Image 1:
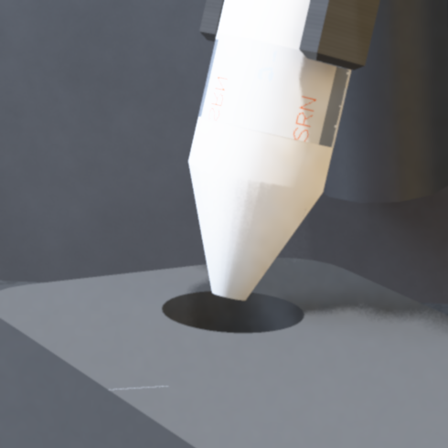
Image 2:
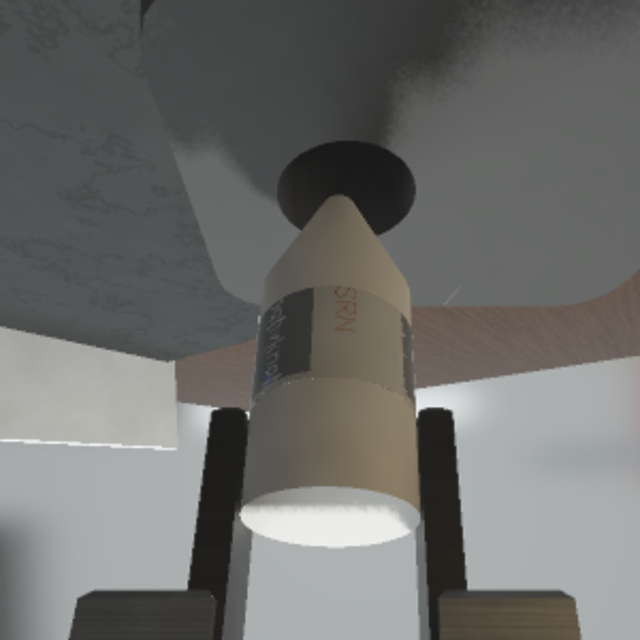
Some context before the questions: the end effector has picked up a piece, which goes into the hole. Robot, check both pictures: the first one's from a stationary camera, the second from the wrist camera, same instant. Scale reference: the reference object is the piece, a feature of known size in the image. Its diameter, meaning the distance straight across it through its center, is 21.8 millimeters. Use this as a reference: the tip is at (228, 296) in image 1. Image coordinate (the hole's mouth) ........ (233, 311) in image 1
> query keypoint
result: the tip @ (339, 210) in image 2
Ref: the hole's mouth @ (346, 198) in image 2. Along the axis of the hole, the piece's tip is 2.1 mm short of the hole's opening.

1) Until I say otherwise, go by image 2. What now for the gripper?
Swing the piece's tail end 3° right and 14° farther from the camera, pivoting on its tip. Shift the piece 1.3 mm right. Then guide it straight in.
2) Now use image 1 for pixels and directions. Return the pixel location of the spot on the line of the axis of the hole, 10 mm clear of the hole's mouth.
(236, 250)
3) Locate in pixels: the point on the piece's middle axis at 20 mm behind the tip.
(256, 174)
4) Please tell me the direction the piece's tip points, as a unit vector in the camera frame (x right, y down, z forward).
[-0.23, 0.97, 0.05]
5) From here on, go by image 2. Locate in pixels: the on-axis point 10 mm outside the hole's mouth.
(349, 254)
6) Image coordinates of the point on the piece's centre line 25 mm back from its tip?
(336, 333)
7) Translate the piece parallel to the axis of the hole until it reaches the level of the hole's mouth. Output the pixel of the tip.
(338, 198)
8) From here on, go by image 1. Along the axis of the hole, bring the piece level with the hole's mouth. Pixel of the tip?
(228, 308)
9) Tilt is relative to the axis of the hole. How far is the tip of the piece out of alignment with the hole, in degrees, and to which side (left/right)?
10 degrees, left
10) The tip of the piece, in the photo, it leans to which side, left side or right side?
left
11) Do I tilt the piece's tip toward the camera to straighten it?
No.
